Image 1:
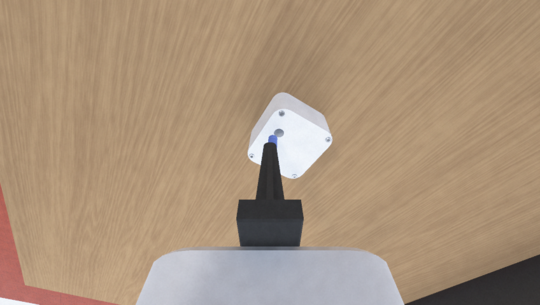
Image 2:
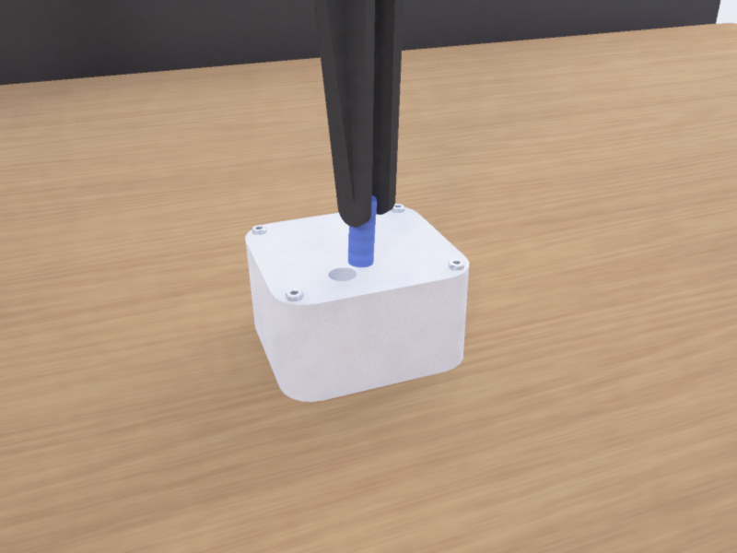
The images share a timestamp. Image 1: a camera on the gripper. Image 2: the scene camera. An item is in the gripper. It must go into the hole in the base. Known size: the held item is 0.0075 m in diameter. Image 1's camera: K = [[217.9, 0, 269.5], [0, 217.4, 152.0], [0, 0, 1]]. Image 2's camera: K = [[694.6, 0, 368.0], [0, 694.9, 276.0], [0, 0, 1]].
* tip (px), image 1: (272, 138)
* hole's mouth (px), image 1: (279, 133)
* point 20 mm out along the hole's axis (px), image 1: (279, 147)
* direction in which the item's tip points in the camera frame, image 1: [0.05, -0.65, 0.76]
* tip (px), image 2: (360, 262)
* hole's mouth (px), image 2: (342, 274)
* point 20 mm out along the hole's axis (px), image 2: (340, 210)
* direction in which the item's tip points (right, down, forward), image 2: [-0.04, 0.89, 0.45]
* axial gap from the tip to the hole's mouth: 4.5 mm
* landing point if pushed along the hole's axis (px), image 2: (360, 275)
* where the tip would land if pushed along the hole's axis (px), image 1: (273, 135)
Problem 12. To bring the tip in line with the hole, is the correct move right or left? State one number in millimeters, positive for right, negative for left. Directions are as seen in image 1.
5.0
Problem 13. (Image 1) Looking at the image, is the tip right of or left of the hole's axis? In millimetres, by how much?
5.0 mm left
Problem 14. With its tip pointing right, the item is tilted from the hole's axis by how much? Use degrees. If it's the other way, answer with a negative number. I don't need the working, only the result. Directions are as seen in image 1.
1
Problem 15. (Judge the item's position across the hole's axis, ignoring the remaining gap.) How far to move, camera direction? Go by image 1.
2.4 mm toward the camera.
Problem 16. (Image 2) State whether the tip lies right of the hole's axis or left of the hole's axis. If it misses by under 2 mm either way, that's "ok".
right
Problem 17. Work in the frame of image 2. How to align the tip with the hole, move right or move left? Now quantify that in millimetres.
5.4 mm left
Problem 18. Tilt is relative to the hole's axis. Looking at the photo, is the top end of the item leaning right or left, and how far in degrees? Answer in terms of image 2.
Right, 3°
